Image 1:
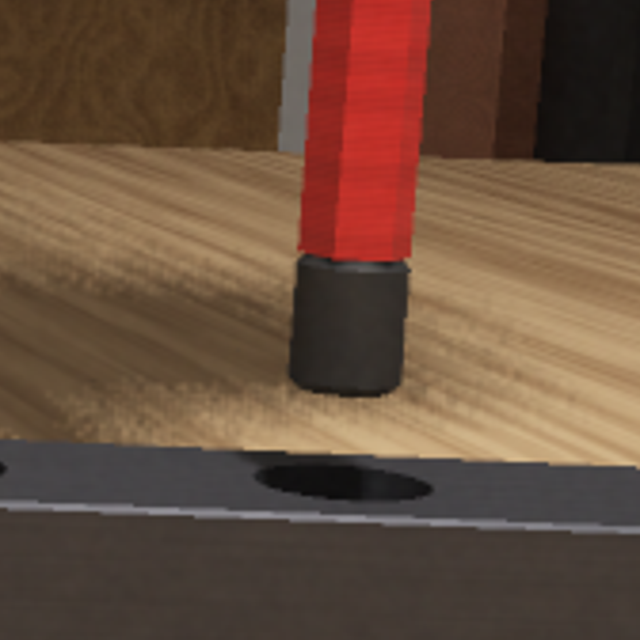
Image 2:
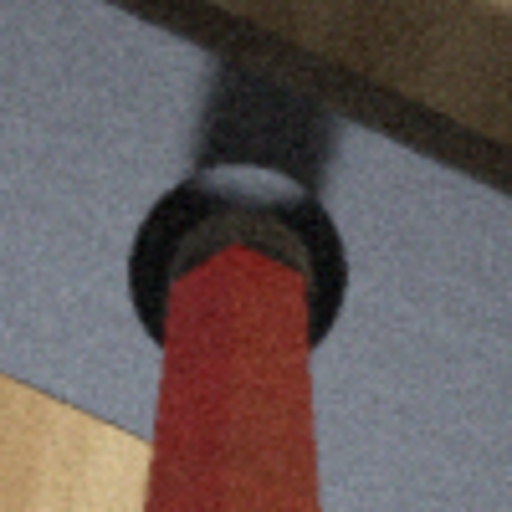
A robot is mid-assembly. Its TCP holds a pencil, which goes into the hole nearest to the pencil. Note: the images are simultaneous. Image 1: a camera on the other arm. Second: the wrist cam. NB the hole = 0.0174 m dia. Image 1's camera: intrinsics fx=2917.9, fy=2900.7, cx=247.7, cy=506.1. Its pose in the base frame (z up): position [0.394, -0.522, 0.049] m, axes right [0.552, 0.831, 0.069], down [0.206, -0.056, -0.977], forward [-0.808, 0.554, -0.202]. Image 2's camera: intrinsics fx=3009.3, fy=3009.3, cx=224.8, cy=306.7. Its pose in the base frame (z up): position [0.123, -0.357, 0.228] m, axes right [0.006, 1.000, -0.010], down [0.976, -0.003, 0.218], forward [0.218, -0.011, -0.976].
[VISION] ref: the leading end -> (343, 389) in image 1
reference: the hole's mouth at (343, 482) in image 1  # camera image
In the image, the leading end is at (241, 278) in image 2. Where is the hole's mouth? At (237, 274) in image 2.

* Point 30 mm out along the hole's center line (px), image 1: (367, 171)
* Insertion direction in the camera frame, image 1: [-0.07, 0.98, 0.20]
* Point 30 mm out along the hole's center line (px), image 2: (235, 363)
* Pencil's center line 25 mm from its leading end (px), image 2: (239, 355)
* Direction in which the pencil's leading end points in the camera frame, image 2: [0.01, -0.22, 0.98]
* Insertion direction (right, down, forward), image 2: [0.01, -0.22, 0.98]
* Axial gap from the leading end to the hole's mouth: 0.9 cm
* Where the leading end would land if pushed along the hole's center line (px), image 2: (241, 255)
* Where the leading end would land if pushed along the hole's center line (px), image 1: (336, 479)

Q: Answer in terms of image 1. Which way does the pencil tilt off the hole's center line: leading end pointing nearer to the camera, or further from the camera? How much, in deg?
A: 0°

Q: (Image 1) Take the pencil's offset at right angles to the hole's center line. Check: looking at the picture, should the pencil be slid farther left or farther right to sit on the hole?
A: Farther right

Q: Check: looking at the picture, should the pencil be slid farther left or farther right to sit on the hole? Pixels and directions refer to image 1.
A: Farther right

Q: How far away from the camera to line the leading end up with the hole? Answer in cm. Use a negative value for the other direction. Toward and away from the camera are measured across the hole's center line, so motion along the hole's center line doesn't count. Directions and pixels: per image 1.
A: -0.1

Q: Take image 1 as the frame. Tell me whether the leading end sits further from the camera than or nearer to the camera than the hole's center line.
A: Further
